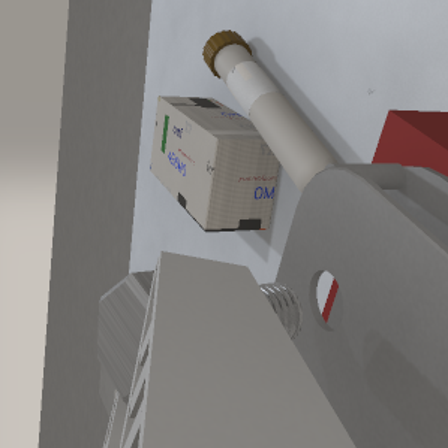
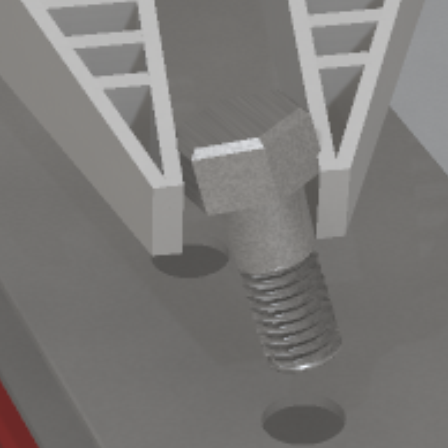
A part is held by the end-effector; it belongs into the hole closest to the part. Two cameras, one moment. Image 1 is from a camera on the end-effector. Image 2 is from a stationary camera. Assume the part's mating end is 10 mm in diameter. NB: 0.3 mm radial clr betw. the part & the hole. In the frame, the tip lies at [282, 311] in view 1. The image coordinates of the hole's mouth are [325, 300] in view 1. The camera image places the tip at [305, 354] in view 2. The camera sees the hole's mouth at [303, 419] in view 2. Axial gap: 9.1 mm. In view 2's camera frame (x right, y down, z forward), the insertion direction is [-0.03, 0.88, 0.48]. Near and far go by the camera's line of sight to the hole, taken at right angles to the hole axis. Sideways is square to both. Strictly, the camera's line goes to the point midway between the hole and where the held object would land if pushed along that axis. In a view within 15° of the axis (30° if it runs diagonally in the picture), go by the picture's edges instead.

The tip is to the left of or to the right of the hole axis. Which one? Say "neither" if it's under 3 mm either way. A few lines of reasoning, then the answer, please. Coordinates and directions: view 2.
Tip at [305, 354], hole at [303, 419]
Gap along the axis ≈ 9.1 mm
Pushed straight in, it lands at [305, 413]
Its miss has a component of 2.2 px to the right
Scale that way ≈ 8.06 px/mm
Offset = 2.2 / 8.06 = 0.3 mm
Answer: neither
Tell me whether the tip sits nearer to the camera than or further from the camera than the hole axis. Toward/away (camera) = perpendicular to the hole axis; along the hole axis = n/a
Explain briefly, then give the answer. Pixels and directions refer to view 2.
View 2: tip at [305, 354], hole at [303, 419]
View 1: tip at [282, 311], hole at [325, 300]
Let g be the gap along the axis, d the offset away from view 2's camera, and s the offset to the right in view 2
s ≈ 0.3 mm
In view 2 it looks 8.0 mm out along the axis: 0.8 g + 0.6 d = 8.0
In view 1 it looks 1.1 mm across the axis (down is positive): 0.91 d + 0.41 s = 1.1
Solving: g = 9.2 mm, d = 1.1 mm
Answer: Further
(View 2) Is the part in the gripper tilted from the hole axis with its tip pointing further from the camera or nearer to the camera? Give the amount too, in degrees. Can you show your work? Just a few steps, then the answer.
If it were straight, the part would be seen about 54° from end-on
It's seen about 64° from end-on
Its tail end leans 64 - 54 = 10° further from the camera, so its tip points nearer to the camera
Answer: Nearer, 10°
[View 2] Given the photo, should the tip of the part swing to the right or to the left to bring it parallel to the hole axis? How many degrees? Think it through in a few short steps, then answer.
Tip at [305, 354]
30 mm back along its center line: [242, 138]
If it were straight, that would be at [303, 149]
The difference has a component of 61.4 px to the left
At about 8.39 px/mm, that's 61.4 / 8.39 = 7.3 mm
Its tail end leans asin(7.3 / 30) = 14° that way, so its tip points to the right
Answer: Left, 14°
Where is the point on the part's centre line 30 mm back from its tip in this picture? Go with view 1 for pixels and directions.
[138, 336]
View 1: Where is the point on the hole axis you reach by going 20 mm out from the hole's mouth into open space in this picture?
[224, 310]
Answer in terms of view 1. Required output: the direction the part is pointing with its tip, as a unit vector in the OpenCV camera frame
[0.78, 0.10, 0.62]
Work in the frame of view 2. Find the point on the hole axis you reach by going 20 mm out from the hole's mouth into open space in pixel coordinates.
[302, 287]
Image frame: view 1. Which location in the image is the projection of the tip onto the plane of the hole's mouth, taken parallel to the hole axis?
[327, 306]
